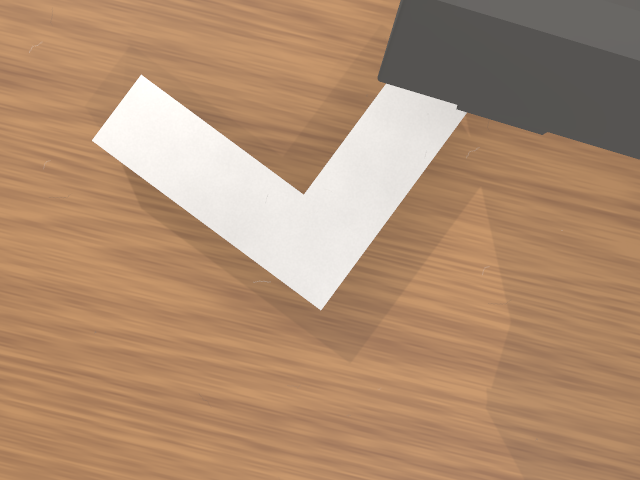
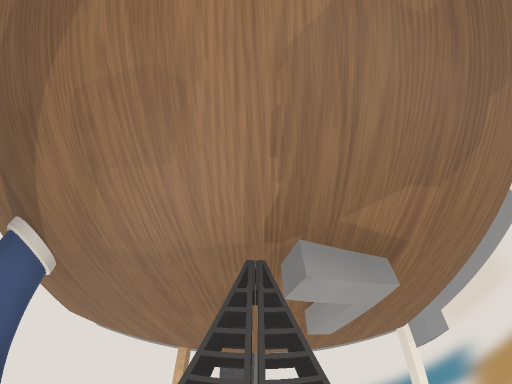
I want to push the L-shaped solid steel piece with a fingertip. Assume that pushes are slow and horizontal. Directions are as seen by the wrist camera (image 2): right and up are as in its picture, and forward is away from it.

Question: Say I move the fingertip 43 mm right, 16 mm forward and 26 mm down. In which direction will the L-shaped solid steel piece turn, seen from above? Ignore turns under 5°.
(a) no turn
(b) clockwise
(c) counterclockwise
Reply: a
